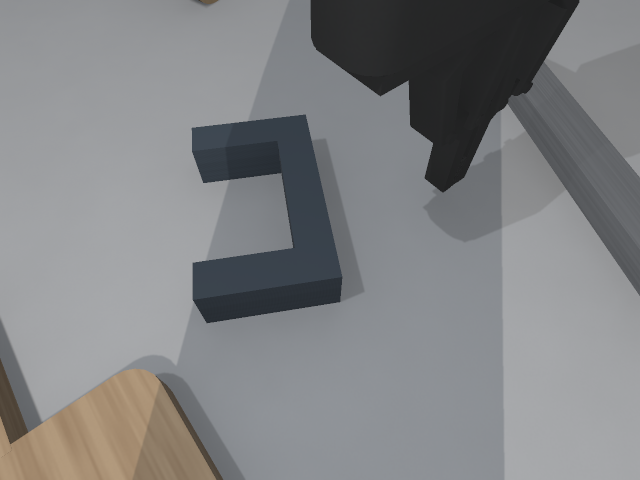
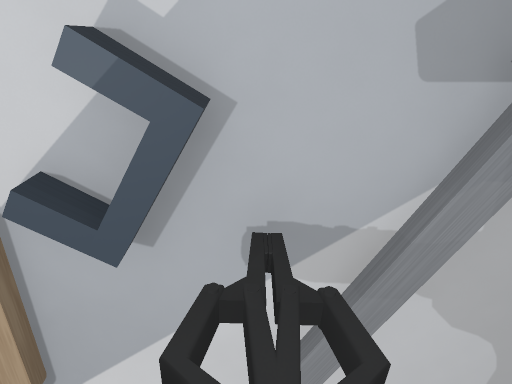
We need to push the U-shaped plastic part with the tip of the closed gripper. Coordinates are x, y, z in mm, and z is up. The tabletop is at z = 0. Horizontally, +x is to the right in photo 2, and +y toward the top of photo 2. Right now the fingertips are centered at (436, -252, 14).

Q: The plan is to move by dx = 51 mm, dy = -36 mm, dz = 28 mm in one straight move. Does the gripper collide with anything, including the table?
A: No.

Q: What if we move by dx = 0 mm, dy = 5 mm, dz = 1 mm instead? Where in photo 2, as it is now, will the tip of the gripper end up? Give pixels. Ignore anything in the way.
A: (266, 234)
